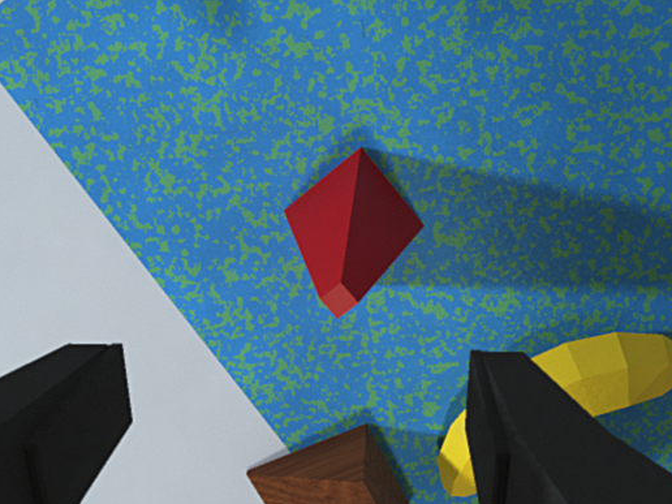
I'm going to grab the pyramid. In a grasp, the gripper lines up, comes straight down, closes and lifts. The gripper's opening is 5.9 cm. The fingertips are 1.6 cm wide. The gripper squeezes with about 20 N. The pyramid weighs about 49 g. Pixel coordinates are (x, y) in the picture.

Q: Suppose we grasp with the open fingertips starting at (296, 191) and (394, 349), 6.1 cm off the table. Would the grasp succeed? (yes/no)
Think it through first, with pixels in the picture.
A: Way in: clear.
The fingers overlap it by 2.7 cm from their tips.
Width at the pads: 1.8 cm
Once gripped, the pads press on it about 10° from head-on.
Weight: about 49 g
Center of mass: (350, 237), 0.0 cm horizontally from the middle of where it's gripped
The pads can hold that.
Answer: yes
